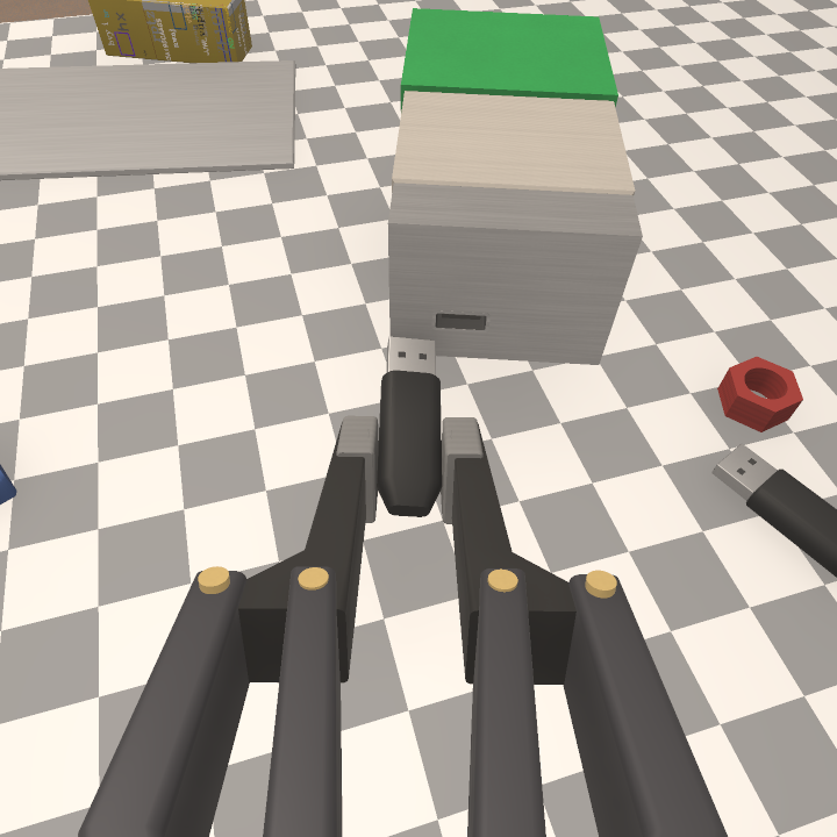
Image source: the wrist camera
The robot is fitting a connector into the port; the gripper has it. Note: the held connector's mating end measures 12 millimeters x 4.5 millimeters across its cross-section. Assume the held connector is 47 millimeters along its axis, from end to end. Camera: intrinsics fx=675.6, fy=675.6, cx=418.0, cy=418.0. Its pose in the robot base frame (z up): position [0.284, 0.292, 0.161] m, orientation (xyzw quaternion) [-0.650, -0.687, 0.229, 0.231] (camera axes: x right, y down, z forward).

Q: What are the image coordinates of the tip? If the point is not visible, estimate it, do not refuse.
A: (411,343)
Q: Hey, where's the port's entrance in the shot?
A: (460,321)
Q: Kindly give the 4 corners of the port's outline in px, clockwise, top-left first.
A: (436,312), (486,315), (484,330), (435,327)
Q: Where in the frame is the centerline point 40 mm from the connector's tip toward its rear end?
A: (409,481)
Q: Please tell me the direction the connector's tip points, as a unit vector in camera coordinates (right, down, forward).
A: [0.00, -0.84, 0.54]
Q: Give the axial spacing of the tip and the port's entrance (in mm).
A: 0.9 mm
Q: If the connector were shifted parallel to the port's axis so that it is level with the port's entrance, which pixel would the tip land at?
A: (411,341)
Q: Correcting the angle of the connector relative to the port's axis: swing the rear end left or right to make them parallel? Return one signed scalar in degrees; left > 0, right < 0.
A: 3
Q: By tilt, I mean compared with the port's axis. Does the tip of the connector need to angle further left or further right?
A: Further right
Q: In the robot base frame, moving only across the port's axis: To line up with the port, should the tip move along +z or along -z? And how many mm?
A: +z, 7.8 mm
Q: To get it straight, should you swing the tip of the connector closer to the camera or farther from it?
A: farther
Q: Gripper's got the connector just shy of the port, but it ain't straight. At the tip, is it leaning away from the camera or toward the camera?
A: Toward
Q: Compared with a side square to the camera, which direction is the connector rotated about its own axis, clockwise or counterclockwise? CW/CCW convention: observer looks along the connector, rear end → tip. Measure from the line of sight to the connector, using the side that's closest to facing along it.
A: Clockwise
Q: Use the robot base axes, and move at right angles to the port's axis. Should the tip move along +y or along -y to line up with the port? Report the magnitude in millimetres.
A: +y, 12.2 mm
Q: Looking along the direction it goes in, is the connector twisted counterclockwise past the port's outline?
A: No.
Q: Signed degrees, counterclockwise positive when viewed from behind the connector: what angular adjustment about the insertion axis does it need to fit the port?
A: +7
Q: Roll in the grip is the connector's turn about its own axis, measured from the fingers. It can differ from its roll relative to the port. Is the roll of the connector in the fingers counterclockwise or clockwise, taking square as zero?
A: Clockwise
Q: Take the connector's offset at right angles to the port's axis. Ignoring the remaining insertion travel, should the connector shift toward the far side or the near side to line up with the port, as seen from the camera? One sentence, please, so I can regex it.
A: It should shift toward the near side.
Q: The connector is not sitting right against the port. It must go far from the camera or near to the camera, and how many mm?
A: Near to the camera, by 7.8 mm.
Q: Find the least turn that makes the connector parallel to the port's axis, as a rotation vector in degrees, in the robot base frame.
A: [0, -5, -3]
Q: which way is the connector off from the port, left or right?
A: left
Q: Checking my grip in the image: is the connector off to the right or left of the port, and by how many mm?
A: Left, 12.2 mm
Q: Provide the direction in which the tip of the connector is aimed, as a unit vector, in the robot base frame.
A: [-0.99, -0.05, 0.09]
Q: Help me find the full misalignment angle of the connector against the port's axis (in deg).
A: 6°
